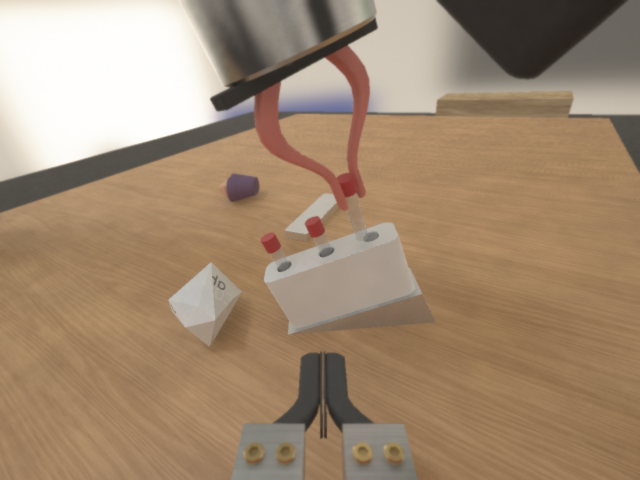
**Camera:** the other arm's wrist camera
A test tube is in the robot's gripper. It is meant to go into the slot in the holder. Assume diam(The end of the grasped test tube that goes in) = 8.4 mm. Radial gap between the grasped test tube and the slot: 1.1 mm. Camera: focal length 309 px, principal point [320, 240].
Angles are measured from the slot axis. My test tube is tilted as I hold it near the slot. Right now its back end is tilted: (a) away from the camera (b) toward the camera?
b
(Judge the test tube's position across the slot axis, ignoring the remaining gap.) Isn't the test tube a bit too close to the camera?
Yes
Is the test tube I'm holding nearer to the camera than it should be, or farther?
It's nearer than it should be.
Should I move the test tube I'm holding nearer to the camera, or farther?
I should move it farther.
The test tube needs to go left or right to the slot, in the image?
Right
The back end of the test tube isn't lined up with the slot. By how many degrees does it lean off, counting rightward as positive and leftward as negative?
+3.1°
